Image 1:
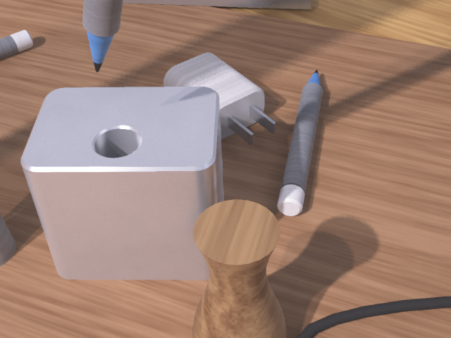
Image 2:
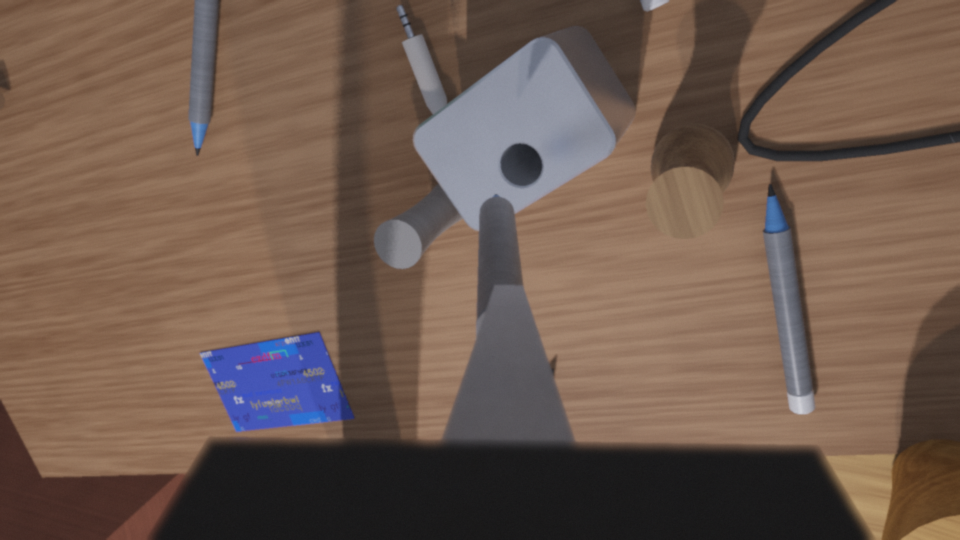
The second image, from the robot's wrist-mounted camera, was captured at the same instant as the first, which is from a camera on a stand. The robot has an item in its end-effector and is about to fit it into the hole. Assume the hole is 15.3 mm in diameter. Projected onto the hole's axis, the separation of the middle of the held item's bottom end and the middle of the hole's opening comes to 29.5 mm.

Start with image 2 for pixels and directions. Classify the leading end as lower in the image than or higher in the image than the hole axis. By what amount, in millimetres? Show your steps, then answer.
Leading end at (496,195), hole at (520,165)
Gap along the axis ≈ 29.5 mm
Pushed straight in, it lands at (520,172)
Its miss has a component of 6.8 px toward the bottom of the picture
Scale that way ≈ 2.79 px/mm
Offset = 6.8 / 2.79 = 2.4 mm
Final answer: Lower, 2.4 mm
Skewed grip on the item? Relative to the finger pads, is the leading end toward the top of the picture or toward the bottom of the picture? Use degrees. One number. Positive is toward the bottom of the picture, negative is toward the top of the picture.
2
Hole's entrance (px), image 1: (117,141)
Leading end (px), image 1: (97,70)
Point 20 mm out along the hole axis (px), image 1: (107,92)
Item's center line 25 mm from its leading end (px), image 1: (102,5)
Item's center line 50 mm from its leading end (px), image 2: (498,252)
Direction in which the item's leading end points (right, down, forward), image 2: [0.01, -0.38, 0.92]
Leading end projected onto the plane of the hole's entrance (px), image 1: (112,145)
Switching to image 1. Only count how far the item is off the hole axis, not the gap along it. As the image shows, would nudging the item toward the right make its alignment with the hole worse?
No
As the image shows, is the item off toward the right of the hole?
No
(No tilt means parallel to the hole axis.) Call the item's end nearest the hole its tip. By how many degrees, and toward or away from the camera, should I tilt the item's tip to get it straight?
14 degrees, toward the camera.
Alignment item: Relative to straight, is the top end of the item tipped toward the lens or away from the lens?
The top end is tipped 14° toward the lens.
